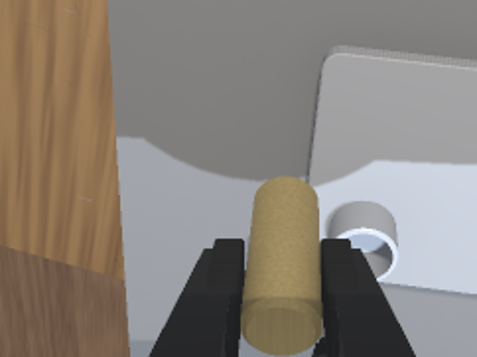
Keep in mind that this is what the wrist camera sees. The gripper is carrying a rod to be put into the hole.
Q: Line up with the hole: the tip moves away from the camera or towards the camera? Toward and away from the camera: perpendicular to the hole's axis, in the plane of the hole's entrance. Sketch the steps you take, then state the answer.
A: Tip at [286, 200], hole at [363, 257]
Gap along the axis ≈ 12.5 mm
Pushed straight in, it lands at [291, 169]
Its miss has a component of 83.3 px towards the camera
Scale that way ≈ 3.55 px/mm
Offset = 83.3 / 3.55 = 23.5 mm
Answer: away

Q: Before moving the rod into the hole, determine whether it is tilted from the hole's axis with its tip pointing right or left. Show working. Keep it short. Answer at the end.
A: Tip at [286, 200]
30 mm back along its center line: [281, 304]
If it were straight, that would be at [269, 299]
The difference has a component of 12.5 px right
At about 5.98 px/mm, that's 12.5 / 5.98 = 2.1 mm
Its rear end leans asin(2.1 / 30) = 4° that way, so its tip points left
Answer: left
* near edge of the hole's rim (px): [365, 233]
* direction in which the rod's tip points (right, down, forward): [0.03, -0.55, 0.84]
